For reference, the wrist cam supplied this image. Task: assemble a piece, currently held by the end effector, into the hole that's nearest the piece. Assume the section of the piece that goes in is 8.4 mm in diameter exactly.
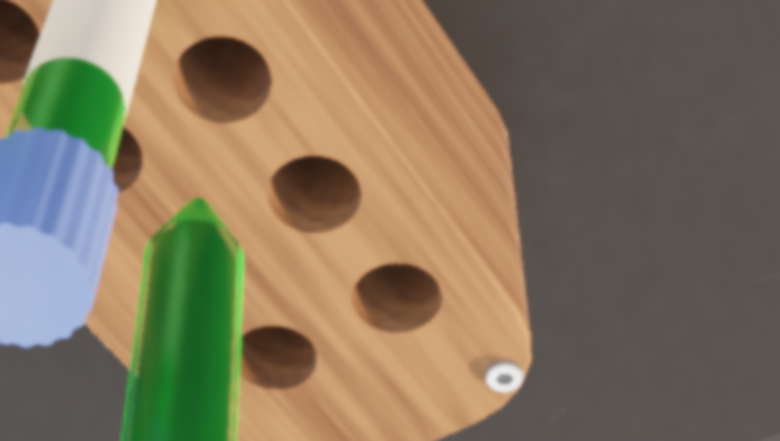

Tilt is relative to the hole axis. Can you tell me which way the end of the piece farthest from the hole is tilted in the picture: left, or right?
Right
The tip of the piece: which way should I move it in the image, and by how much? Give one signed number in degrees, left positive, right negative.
-3°
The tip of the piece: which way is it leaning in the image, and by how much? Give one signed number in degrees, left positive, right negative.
3°
